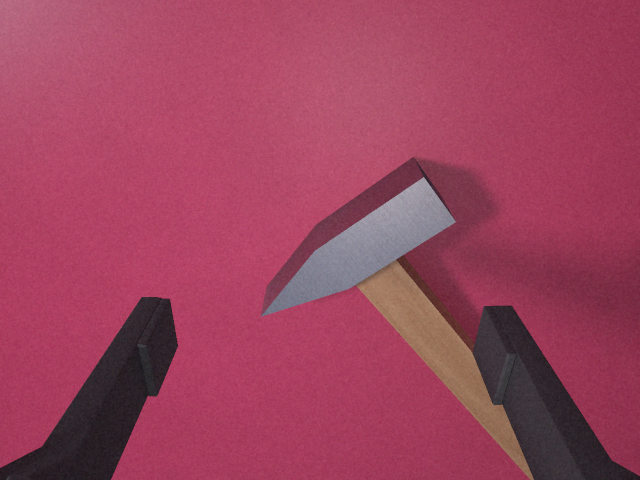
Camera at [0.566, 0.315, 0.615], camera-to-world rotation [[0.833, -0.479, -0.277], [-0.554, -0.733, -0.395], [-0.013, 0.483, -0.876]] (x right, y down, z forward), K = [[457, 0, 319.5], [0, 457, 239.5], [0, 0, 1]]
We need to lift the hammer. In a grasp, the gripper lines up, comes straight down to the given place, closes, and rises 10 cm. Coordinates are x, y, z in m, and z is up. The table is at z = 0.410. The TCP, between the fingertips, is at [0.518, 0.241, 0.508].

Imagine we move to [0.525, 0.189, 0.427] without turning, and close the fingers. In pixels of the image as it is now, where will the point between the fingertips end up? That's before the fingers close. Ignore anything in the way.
[396, 282]

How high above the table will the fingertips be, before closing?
0.017 m

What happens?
A finger hits the hammer on the way in.

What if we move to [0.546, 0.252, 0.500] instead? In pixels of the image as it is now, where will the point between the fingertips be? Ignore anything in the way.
[387, 240]

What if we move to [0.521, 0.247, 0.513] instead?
[323, 320]
